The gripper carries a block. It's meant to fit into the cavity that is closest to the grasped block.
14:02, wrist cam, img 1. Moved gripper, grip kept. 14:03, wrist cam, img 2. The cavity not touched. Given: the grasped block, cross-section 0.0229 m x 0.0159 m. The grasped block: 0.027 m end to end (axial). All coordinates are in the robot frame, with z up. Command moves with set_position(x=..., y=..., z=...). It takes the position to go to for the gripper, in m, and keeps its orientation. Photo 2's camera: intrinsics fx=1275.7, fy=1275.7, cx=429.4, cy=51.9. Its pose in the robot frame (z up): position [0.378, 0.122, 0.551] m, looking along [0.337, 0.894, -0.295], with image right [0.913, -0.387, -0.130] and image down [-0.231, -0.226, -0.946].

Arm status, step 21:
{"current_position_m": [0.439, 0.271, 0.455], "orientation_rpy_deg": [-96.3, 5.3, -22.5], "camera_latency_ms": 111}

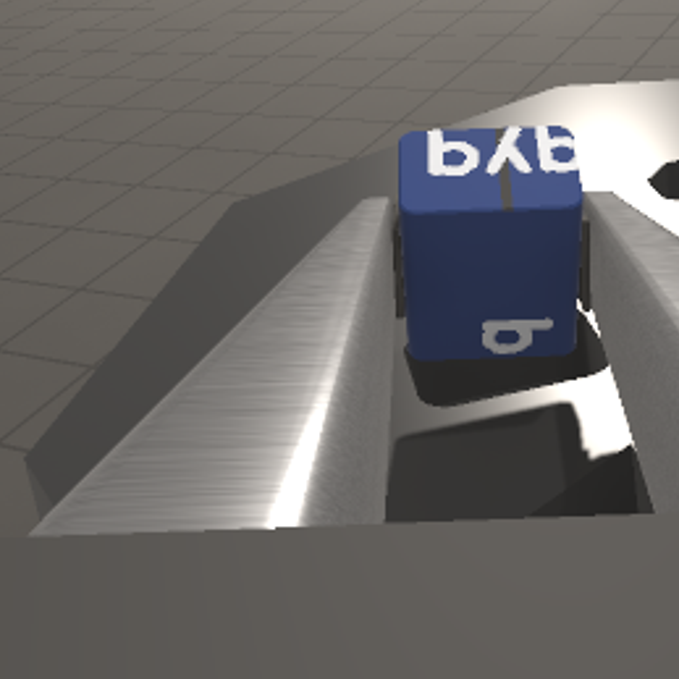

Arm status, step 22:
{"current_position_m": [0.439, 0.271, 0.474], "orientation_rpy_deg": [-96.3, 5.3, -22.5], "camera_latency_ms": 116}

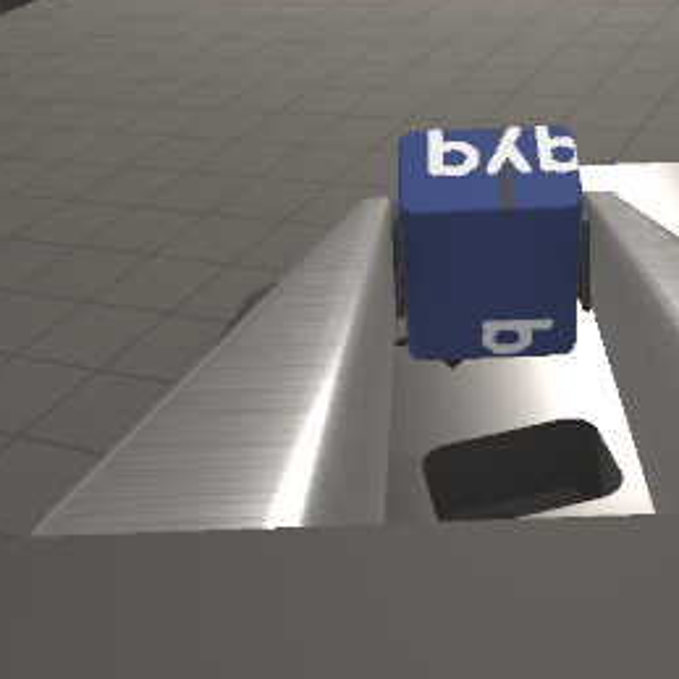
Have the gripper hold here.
set_position(x=0.439, y=0.271, z=0.474)

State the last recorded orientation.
[-96.3, 5.3, -22.5]

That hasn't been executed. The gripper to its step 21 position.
set_position(x=0.439, y=0.271, z=0.455)
